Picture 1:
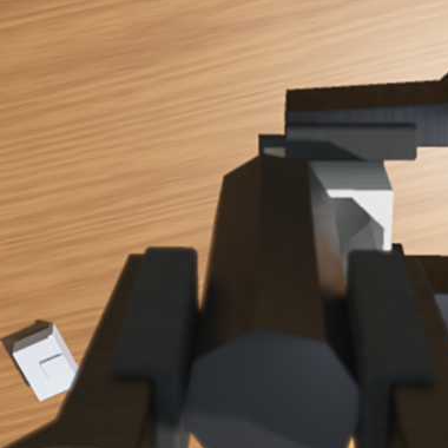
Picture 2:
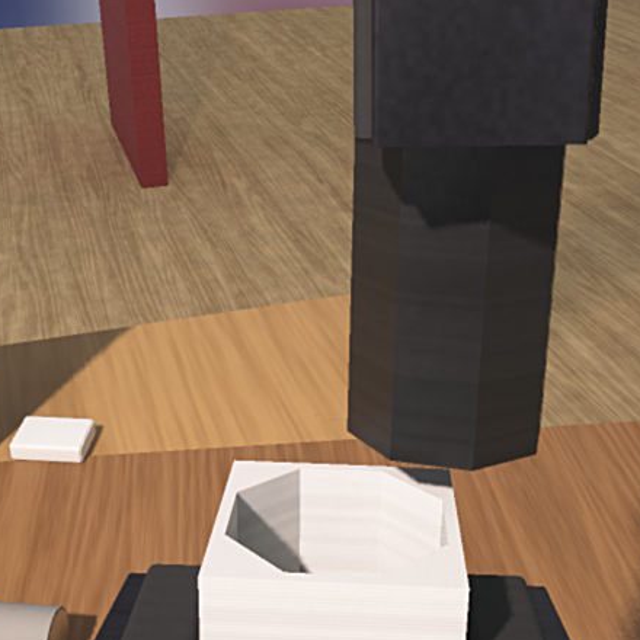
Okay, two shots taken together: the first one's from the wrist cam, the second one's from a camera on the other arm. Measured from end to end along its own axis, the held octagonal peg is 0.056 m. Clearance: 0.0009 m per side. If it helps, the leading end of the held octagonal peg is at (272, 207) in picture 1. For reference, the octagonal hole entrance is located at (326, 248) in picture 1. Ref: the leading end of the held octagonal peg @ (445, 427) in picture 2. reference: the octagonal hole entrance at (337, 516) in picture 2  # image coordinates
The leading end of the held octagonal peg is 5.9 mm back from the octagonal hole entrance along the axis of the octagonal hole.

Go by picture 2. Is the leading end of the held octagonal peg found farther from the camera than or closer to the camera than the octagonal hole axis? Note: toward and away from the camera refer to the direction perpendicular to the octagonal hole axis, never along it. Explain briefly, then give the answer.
Picture 2: tip at (445, 427), octagonal hole at (337, 516)
Picture 1: tip at (272, 207), octagonal hole at (326, 248)
Let g be the gap along the axis, d the offset away from picture 2's camera, and s the offset to the right in picture 2
s ≈ 11.1 mm
In picture 2 it looks 10.1 mm out along the axis: 0.88 g + 0.48 d - 0.03 s = 10.1
In picture 1 it looks -8.9 mm across the axis (right is positive): -0.98 d + 0.17 s = -8.9
Solving: g = 5.9 mm, d = 11.0 mm
Final answer: farther
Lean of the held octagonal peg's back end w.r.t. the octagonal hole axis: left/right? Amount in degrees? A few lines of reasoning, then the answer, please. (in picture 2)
Tip at (445, 427)
30 mm back along its center line: (461, 156)
If it were straight, that would be at (461, 156)
The difference has a component of 0.0 px left
At about 9.91 px/mm, that's 0.0 / 9.91 = 0.0 mm
Its back end leans asin(0.0 / 30) = 0° that way
Final answer: 0 degrees
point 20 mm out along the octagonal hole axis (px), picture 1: (333, 304)
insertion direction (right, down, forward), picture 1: [0.05, -0.28, 0.96]
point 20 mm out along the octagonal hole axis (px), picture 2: (341, 333)
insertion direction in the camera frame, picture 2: [-0.01, 0.95, 0.31]
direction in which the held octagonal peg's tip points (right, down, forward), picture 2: [-0.01, 0.95, 0.31]
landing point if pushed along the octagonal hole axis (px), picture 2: (442, 475)
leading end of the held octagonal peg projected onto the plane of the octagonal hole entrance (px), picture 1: (272, 194)
